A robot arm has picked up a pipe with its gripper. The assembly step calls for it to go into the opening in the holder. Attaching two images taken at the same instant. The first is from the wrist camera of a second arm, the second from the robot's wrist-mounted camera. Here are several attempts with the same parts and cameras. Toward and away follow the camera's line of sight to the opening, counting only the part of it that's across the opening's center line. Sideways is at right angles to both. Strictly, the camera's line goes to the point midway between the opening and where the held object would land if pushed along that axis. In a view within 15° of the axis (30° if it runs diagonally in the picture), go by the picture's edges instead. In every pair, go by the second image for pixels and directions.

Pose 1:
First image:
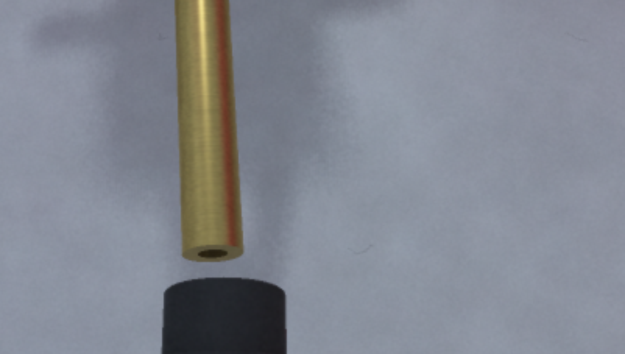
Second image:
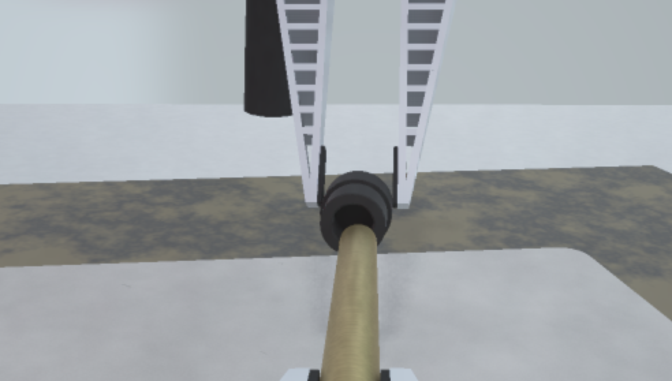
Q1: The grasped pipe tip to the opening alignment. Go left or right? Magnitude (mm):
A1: 2.9 mm left

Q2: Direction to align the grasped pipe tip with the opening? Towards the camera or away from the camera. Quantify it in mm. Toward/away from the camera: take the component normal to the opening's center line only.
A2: 2.1 mm towards

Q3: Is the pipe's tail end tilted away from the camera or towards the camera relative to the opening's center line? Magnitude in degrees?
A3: 2° towards
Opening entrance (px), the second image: (352, 225)
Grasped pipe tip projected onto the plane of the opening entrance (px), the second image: (360, 233)

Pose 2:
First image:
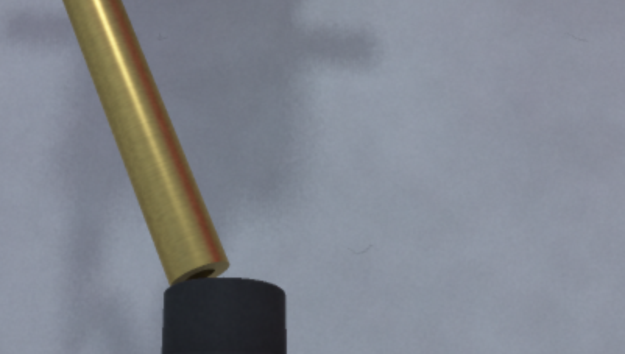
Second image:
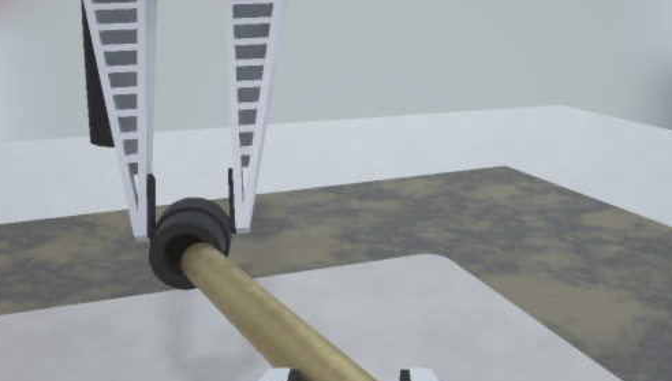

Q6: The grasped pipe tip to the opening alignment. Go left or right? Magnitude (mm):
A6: 4.3 mm left

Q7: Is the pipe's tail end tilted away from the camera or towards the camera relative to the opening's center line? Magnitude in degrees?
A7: 9° towards
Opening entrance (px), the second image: (185, 256)
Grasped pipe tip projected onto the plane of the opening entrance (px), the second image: (201, 257)

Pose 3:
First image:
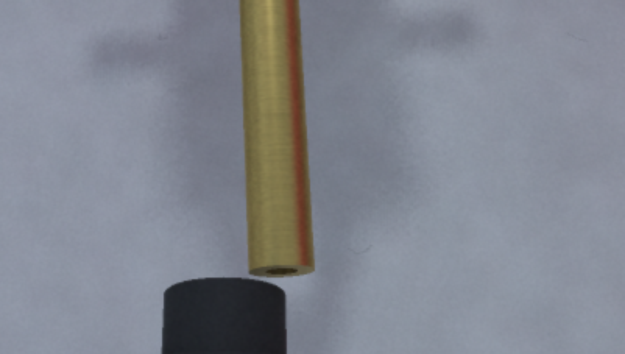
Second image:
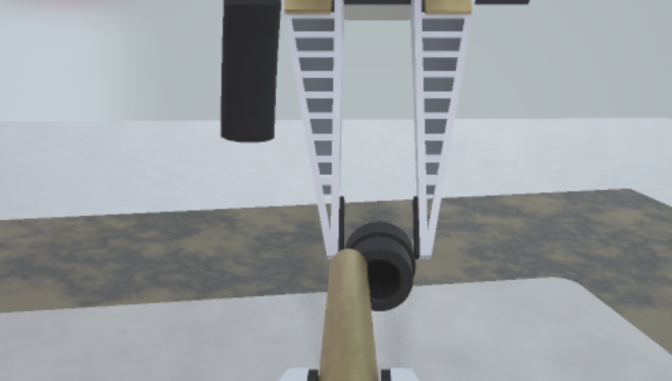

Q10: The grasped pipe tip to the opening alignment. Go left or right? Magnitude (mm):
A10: 9.6 mm right

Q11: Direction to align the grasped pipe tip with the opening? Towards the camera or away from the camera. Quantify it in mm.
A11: 5.0 mm away

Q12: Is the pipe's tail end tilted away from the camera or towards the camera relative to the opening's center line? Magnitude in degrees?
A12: 5° towards
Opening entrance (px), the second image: (379, 280)
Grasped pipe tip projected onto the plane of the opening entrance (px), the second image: (348, 264)

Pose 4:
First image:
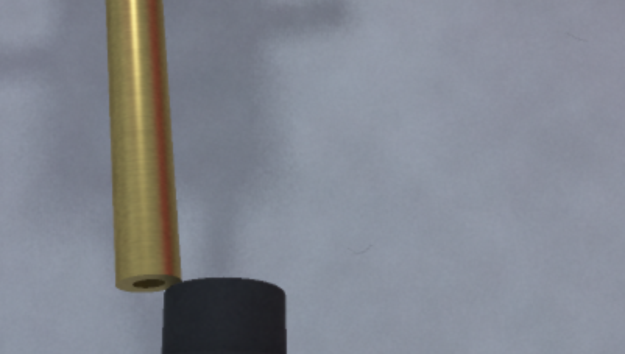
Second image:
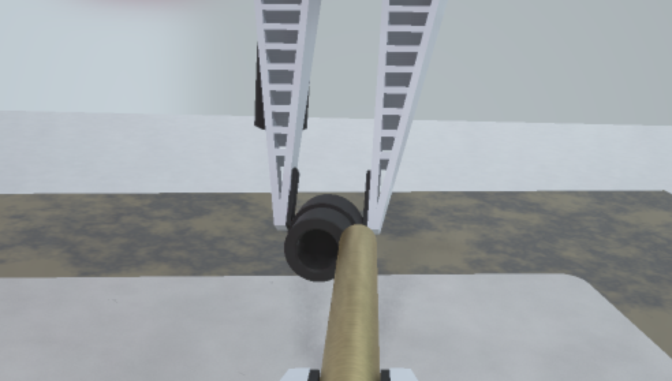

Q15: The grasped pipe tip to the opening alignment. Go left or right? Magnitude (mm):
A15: 10.1 mm left

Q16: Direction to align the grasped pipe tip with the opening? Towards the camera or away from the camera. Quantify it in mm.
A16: 8.1 mm away
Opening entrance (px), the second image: (317, 250)
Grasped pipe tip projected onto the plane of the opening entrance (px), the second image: (358, 241)

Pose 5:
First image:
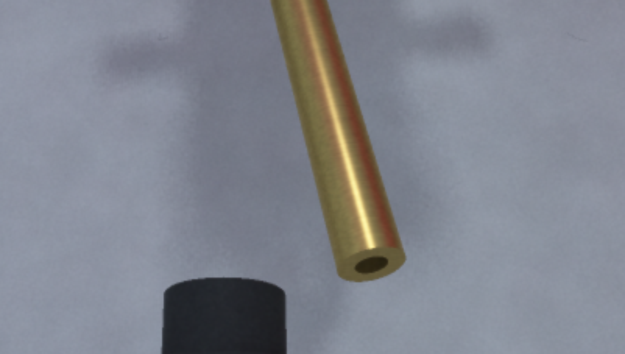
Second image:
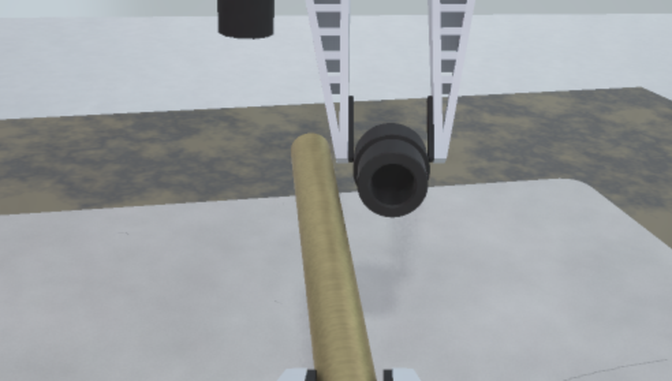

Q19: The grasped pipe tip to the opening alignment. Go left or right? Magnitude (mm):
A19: 24.1 mm right

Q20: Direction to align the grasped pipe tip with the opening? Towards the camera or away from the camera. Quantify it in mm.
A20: 9.4 mm away

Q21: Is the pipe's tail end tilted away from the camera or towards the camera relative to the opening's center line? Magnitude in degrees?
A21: 12° away
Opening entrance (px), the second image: (392, 185)
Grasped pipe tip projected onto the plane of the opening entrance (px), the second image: (310, 148)

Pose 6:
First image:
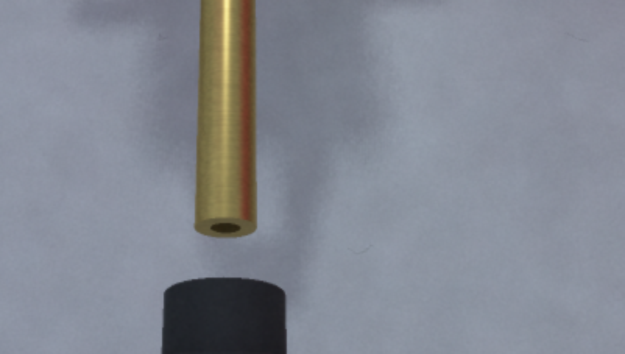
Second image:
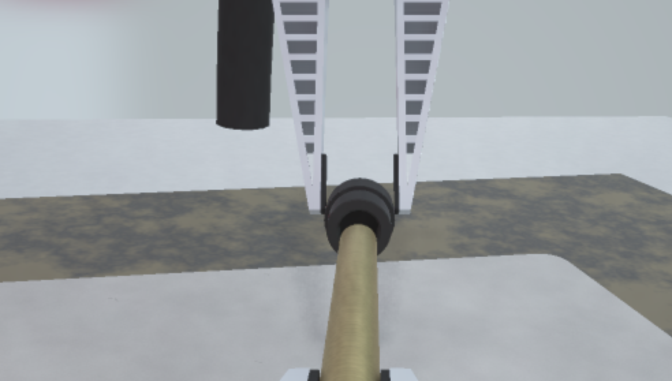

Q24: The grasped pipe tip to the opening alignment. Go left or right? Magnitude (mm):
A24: 0.0 mm

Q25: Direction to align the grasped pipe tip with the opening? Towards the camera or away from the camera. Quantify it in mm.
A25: 0.0 mm

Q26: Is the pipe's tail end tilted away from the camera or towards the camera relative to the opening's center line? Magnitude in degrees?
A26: 0°
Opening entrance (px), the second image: (358, 230)
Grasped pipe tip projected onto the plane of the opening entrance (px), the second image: (358, 230)
